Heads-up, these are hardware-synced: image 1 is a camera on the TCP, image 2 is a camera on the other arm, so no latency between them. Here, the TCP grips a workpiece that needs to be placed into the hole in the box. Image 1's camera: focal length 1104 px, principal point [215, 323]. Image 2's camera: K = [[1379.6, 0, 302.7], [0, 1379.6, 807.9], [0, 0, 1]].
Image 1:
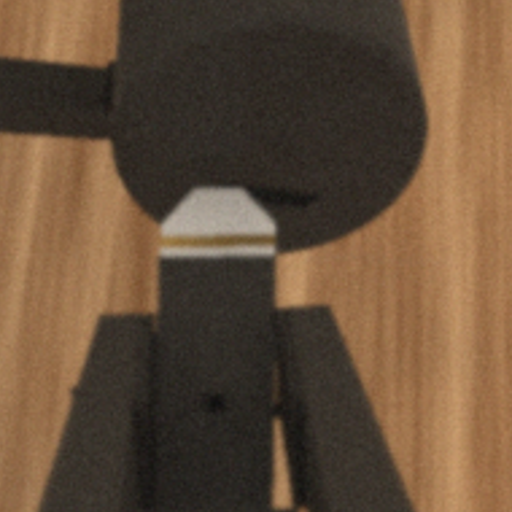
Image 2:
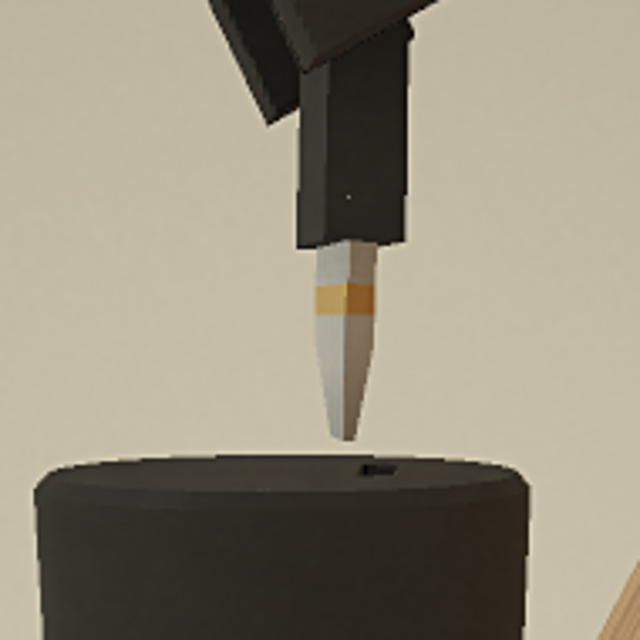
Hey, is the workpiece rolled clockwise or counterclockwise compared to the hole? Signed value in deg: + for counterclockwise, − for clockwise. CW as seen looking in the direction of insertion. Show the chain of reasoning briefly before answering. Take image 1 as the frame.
Across its tip, its midline runs from [196, 191] to [240, 191]
Matched to the hole, that would run from [196, 188] to [240, 194]
So it's rolled about 12° counterclockwise
Final answer: 12
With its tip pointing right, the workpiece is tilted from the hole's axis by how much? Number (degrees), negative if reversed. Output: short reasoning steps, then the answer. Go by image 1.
Tip at [218, 191]
30 mm back along its center line: [216, 370]
If it were straight, that would be at [224, 368]
The difference has a component of 7.9 px left
At about 8.53 px/mm, that's 7.9 / 8.53 = 0.9 mm
Its back end leans asin(0.9 / 30) = 2° that way, so its tip points right
Final answer: 2
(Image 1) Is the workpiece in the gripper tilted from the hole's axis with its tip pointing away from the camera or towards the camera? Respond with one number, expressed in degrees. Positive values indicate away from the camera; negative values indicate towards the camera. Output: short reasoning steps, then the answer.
Tip at [218, 191]
30 mm back along its center line: [216, 370]
If it were straight, that would be at [224, 368]
The difference has a component of 1.6 px away from the camera
At about 5.22 px/mm, that's 1.6 / 5.22 = 0.3 mm
Its back end leans asin(0.3 / 30) = 1° that way, so its tip points towards the camera
Final answer: -1
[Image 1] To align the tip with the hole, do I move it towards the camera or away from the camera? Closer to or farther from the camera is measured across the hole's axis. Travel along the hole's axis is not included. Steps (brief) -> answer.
Image 1: tip at [218, 191], hole at [267, 197]
Image 2: tip at [343, 438], hole at [377, 469]
Let g be the gap along the axis, d the offset away from image 1's camera, and s the offset to the right in image 1
s ≈ -6.7 mm
In image 1 it looks -1.3 mm out along the axis: 0.69 g + 0.72 d + 0.02 s = -1.3
In image 2 it looks 2.4 mm out along the axis: 1.0 g + 0.02 d + 0.07 s = 2.4
Solving: g = 3.0 mm, d = -4.5 mm
Final answer: away
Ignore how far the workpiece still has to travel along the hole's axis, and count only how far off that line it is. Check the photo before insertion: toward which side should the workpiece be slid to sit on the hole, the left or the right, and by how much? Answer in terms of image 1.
The right, 6.7 mm
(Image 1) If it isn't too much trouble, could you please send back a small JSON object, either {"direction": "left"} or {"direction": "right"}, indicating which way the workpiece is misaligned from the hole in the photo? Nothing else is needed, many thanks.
{"direction": "left"}
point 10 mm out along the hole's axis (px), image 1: [271, 249]
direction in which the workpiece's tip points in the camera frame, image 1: [0.01, -0.77, 0.63]
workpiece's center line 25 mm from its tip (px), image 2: [350, 93]
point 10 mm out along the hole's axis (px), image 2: [379, 347]
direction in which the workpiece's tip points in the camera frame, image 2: [-0.01, 0.94, 0.34]
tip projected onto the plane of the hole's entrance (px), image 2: [343, 476]
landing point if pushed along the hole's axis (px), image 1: [217, 176]
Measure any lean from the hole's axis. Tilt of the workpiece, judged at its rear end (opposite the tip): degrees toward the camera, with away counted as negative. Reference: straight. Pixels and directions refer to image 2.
2°
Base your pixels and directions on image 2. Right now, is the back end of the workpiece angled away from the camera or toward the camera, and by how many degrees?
Toward the camera, 2 degrees
